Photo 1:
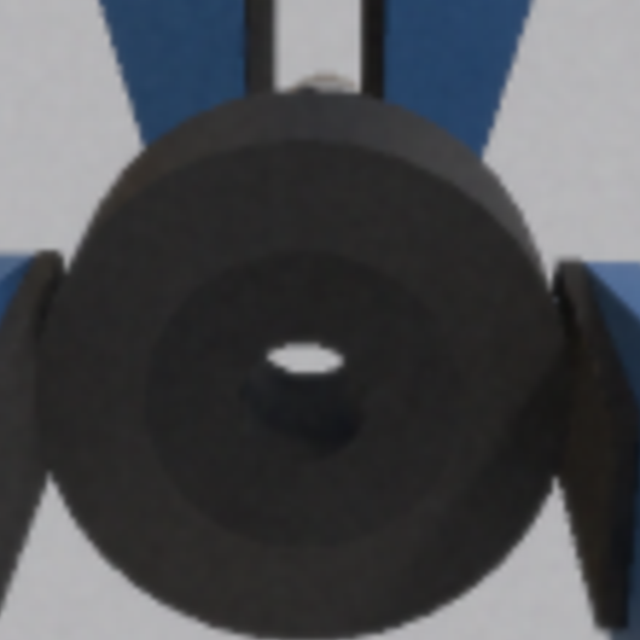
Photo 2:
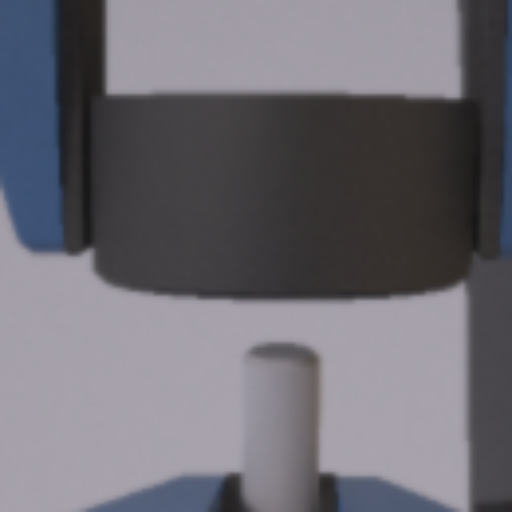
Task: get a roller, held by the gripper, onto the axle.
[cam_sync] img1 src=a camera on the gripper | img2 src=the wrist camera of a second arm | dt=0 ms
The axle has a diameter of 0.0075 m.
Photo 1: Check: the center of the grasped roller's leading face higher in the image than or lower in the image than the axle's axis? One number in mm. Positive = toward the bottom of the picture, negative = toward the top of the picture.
-0.1
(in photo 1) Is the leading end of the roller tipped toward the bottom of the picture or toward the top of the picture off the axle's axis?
Up
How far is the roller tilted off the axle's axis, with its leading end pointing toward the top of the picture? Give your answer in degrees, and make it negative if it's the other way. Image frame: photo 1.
+5.3
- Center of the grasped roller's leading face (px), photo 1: [308, 321]
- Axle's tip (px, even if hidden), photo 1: [310, 299]
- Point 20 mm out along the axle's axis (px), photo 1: [305, 367]
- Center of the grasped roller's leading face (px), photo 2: [282, 274]
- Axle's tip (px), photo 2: [281, 351]
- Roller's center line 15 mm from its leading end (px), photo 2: [283, 111]
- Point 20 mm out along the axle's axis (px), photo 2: [282, 137]
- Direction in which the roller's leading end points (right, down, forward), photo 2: [-0.01, 0.94, 0.35]
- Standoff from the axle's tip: 7.3 mm
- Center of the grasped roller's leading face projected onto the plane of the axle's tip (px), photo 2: [281, 351]
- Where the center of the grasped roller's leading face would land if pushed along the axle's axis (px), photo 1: [310, 299]
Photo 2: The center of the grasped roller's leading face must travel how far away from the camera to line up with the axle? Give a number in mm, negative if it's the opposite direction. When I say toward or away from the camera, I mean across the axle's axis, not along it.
+0.1
